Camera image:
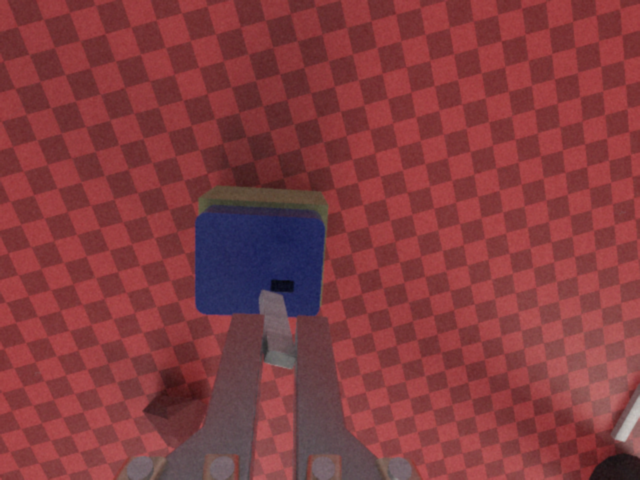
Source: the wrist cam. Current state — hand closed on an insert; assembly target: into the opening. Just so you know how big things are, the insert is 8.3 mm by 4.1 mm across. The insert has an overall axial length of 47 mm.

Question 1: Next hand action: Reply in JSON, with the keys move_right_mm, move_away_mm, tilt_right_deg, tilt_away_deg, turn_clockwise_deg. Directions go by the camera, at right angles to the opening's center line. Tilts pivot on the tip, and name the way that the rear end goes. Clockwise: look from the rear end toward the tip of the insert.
{"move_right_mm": 4.2, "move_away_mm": -0.2, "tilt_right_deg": -6, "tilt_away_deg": 1, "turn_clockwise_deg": -16}
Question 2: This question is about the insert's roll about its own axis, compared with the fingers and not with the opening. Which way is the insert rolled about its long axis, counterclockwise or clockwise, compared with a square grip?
clockwise
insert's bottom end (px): (270, 296)
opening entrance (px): (282, 286)
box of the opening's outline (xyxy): [270, 279, 294, 292]
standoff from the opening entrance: 12.0 mm
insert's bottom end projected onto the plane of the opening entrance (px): (272, 286)
